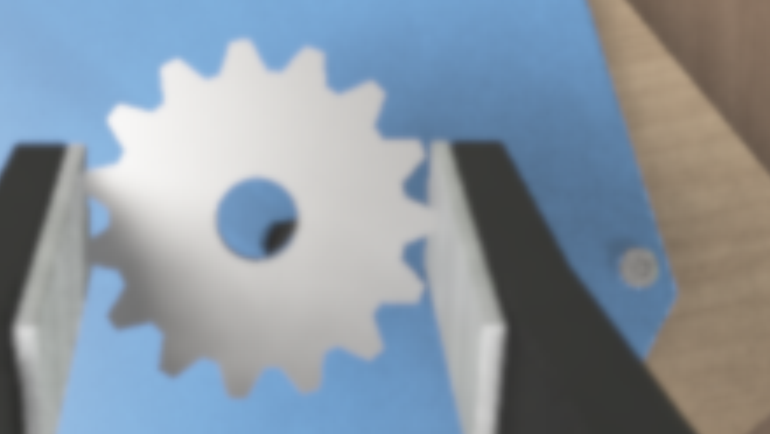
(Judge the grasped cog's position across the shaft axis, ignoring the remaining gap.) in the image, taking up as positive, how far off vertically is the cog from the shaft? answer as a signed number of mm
+4 mm

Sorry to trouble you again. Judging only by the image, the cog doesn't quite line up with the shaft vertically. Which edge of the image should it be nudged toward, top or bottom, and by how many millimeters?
Bottom, 4 mm

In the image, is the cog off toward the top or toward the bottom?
Top

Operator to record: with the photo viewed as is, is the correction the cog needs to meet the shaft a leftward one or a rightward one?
Rightward

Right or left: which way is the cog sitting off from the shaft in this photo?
left
